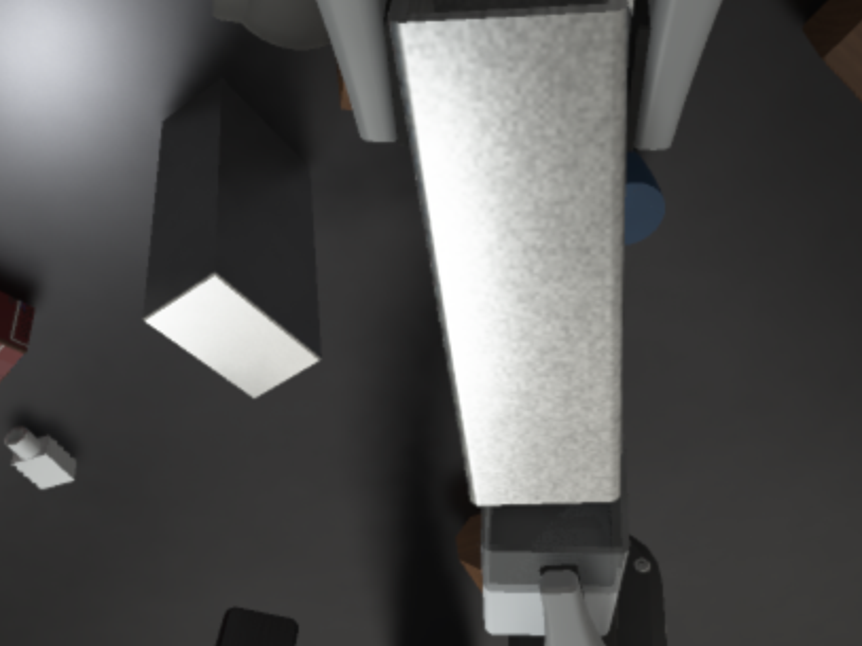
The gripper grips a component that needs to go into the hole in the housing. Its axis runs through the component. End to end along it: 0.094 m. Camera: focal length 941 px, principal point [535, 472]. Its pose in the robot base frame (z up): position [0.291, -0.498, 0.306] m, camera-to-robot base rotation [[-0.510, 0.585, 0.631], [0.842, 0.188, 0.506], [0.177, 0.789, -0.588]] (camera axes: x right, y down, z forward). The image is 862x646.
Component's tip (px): [545, 447]
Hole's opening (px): [555, 488]
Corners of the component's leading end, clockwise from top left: [477, 399], [614, 395], [620, 501], [469, 505]
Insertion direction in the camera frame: [-0.03, 0.52, 0.85]
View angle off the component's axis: 43°
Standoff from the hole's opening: 29.0 mm
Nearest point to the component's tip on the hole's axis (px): [561, 418]
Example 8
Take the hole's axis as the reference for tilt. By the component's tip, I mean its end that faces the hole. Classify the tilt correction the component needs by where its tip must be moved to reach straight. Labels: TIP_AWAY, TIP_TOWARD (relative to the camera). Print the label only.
TIP_AWAY
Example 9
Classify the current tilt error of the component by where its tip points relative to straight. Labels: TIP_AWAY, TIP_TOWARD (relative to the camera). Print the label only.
TIP_TOWARD
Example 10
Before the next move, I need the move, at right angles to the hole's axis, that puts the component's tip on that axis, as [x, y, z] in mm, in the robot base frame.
[-2.9, 3.8, -6.7]
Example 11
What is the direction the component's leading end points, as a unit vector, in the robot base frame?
[0.83, 0.55, 0.09]
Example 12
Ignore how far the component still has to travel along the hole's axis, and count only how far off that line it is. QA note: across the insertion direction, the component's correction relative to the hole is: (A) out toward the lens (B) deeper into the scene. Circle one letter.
B
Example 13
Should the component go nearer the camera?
No
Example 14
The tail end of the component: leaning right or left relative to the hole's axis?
Left
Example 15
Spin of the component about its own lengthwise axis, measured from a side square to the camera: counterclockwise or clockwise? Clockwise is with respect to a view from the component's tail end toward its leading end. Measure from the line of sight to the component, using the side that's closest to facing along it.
Clockwise
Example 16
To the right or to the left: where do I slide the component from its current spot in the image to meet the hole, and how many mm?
To the right, 2.9 mm
